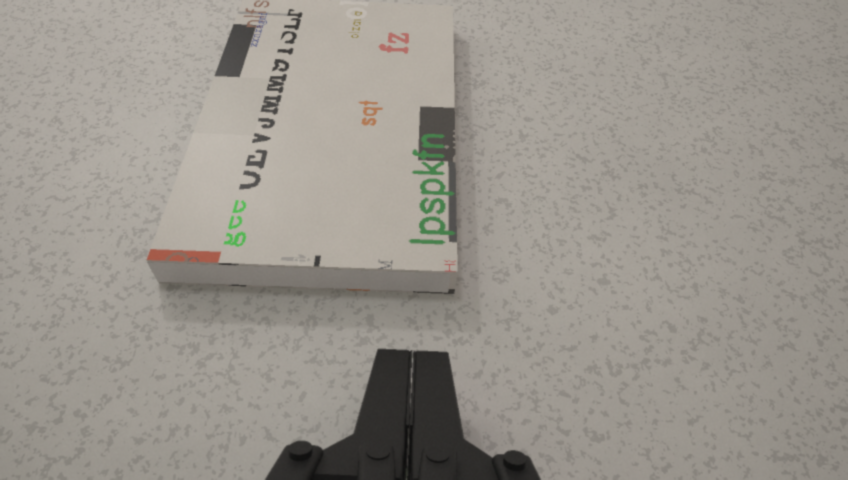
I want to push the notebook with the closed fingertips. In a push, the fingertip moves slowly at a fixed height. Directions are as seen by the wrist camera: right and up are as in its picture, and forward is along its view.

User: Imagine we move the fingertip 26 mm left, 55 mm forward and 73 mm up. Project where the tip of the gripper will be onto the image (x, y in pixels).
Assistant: (344, 145)

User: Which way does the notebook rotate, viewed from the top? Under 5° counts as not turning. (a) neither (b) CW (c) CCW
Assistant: a
